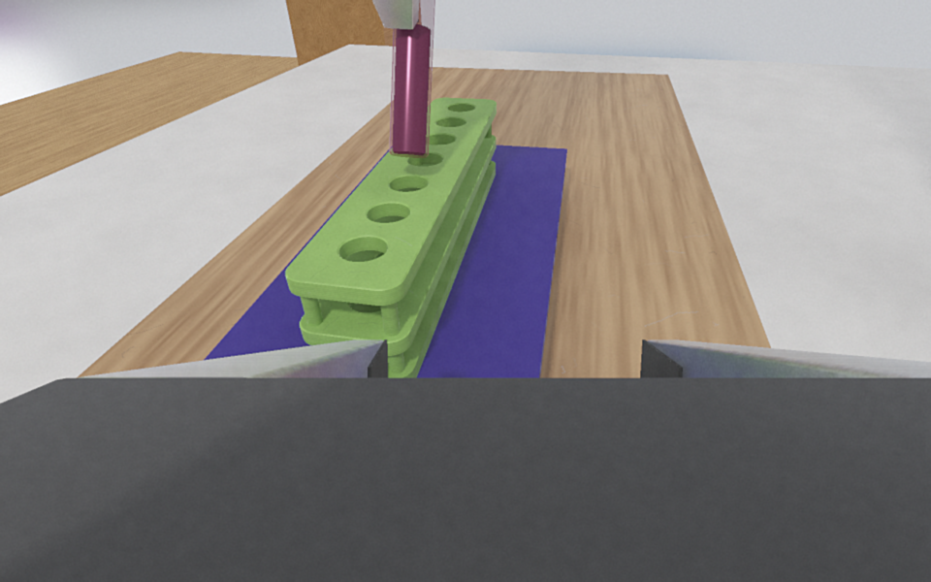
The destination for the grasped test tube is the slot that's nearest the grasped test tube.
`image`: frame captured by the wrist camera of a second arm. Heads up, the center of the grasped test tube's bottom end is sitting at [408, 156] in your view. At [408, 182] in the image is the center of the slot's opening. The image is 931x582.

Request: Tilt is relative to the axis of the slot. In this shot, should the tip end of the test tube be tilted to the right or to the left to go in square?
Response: It should be tilted to the right.
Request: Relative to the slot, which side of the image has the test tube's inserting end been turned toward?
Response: Left
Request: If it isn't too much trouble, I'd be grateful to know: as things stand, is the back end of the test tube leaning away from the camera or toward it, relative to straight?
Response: Away
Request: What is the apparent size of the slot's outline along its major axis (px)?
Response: 39 px
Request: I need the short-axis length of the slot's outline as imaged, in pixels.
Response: 16 px
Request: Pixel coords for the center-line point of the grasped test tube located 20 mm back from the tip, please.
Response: [410, 101]
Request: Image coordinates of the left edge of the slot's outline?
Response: [388, 184]
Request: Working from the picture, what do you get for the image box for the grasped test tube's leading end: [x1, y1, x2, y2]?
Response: [391, 154, 426, 158]
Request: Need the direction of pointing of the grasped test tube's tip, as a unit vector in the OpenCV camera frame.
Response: [-0.06, 0.98, 0.17]
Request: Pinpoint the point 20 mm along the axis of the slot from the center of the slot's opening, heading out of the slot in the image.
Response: [403, 133]
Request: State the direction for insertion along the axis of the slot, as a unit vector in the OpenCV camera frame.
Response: [0.02, 0.80, 0.59]
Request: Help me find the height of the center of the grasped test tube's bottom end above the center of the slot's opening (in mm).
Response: 11.2 mm
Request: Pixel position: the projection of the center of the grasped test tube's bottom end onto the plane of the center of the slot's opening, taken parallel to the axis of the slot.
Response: [411, 183]
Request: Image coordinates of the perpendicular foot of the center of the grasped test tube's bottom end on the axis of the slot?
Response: [406, 155]
